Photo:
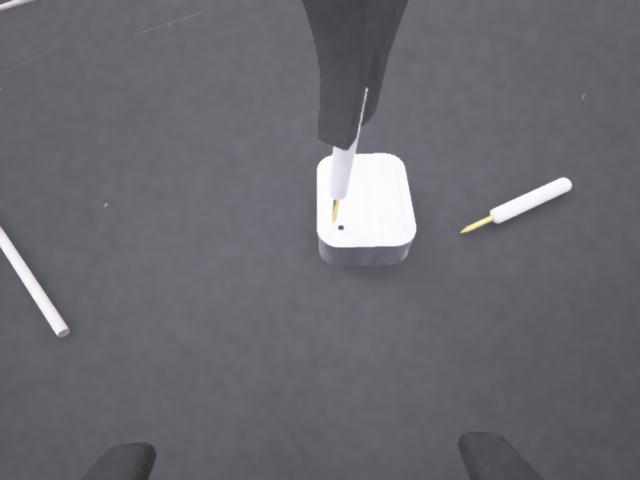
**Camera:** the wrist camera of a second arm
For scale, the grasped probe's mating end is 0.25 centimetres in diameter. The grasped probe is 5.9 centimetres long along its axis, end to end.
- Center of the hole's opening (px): (341, 227)
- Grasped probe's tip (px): (333, 223)
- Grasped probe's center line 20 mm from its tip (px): (338, 189)
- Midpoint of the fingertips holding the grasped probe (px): (346, 129)
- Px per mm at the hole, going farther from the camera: 2.2
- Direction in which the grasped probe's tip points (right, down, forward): [-0.05, 0.52, 0.85]
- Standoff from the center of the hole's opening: 0.2 mm
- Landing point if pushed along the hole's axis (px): (333, 223)
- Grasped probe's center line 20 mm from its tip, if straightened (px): (332, 189)
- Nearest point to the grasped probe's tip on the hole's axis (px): (341, 227)
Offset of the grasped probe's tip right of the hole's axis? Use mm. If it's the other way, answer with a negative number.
-3.1
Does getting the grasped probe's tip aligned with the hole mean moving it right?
Yes
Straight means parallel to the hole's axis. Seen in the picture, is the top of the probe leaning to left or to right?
right
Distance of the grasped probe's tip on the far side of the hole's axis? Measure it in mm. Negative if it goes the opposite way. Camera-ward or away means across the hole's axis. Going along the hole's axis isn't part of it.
+1.8
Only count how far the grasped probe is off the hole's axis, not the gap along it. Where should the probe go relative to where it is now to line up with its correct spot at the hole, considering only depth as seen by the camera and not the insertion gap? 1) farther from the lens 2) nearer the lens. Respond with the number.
2
